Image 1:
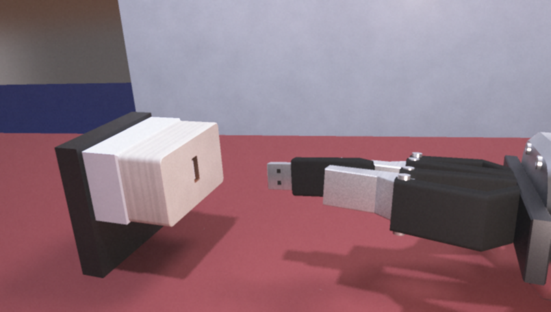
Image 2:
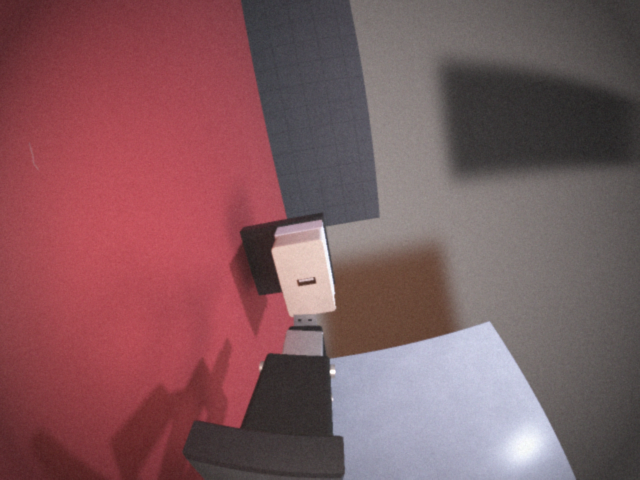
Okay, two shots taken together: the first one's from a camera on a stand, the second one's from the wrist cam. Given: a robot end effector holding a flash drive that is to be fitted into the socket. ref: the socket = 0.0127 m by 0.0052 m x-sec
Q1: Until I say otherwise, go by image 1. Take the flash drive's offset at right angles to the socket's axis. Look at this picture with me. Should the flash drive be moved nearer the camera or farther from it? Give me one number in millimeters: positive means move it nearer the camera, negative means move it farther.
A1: +1.3 mm

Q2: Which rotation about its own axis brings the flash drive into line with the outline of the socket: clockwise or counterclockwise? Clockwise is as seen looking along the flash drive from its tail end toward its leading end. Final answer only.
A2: counterclockwise

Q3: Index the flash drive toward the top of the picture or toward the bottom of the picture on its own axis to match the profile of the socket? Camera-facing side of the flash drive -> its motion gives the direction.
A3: down

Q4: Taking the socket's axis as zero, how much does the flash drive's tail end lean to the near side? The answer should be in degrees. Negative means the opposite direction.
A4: 2

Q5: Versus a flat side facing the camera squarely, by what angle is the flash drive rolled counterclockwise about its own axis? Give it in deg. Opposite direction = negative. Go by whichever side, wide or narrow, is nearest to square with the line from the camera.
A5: 11
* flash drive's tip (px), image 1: x=269, y=175
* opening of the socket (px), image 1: x=195, y=169
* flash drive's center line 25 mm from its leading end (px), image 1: x=321, y=176
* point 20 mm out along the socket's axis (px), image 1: x=233, y=172
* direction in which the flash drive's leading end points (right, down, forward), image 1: [-0.92, -0.01, 0.38]
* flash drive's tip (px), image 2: x=304, y=317
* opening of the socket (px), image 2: x=306, y=281
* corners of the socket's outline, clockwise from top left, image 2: x=296, y=279, x=315, y=276, x=316, y=283, x=297, y=286
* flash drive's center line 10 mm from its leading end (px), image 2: x=305, y=328
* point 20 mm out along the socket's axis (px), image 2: x=305, y=298
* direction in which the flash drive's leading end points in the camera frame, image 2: [-0.09, -0.33, 0.94]
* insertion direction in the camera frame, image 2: [-0.02, -0.35, 0.94]
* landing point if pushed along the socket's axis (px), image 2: x=306, y=283
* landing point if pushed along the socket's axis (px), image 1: x=197, y=169
